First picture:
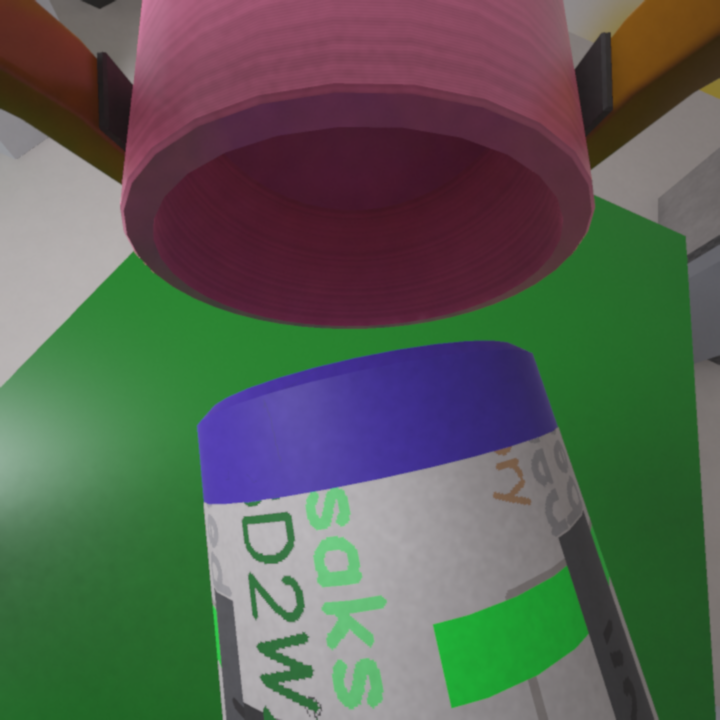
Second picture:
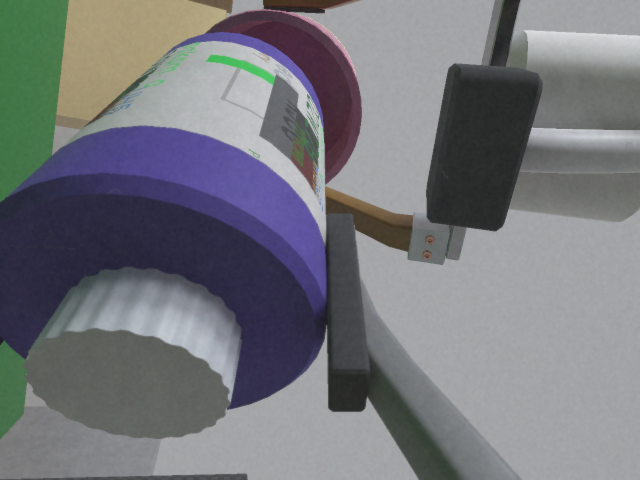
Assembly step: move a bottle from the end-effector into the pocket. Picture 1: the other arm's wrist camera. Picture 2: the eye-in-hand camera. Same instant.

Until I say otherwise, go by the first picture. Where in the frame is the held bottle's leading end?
(365, 390)

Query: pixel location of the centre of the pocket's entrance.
(358, 278)

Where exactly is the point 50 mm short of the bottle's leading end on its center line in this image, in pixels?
(427, 681)

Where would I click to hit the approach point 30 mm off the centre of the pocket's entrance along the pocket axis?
(362, 444)

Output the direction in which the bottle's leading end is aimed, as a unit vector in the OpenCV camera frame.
[-0.20, -0.95, 0.23]

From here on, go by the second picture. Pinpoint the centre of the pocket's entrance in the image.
(269, 115)

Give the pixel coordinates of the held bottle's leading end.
(236, 127)

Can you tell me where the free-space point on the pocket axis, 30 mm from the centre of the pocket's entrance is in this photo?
(254, 133)

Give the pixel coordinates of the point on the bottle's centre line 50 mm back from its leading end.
(204, 207)

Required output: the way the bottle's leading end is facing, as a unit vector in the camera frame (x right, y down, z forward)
[0.00, -0.62, 0.78]

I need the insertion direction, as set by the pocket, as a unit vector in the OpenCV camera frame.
[0.05, -0.47, 0.88]

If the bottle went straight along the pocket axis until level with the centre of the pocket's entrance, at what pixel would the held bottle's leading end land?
(248, 115)

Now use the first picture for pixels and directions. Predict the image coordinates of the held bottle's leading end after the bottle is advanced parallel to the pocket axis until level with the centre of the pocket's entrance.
(362, 295)

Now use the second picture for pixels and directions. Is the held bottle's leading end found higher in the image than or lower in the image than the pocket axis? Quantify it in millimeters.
0 mm

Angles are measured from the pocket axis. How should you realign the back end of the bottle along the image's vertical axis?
Tilt it up

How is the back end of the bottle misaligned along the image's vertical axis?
Tilted down

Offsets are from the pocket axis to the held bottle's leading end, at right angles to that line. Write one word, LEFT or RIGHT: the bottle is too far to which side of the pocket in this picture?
LEFT

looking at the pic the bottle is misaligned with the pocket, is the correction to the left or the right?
to the right

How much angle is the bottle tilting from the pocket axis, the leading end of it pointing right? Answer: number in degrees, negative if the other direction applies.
-3

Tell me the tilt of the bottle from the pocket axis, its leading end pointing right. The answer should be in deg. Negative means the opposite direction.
-3

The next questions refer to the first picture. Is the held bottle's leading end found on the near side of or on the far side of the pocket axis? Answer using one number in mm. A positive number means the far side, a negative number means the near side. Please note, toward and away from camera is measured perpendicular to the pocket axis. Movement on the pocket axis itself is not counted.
8

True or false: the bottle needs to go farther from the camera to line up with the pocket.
False
